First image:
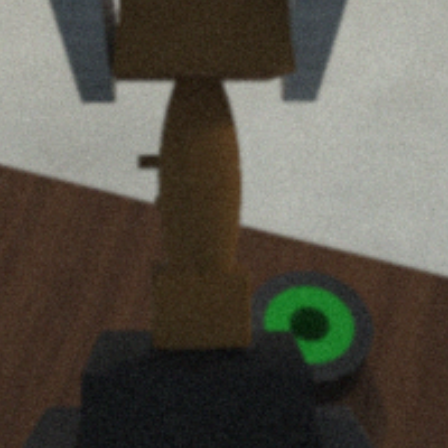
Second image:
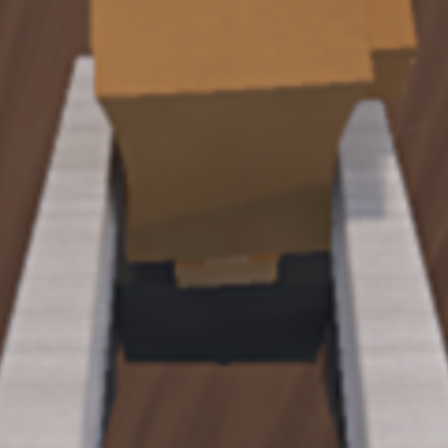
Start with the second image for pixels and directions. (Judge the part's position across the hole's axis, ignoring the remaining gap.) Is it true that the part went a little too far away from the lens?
No
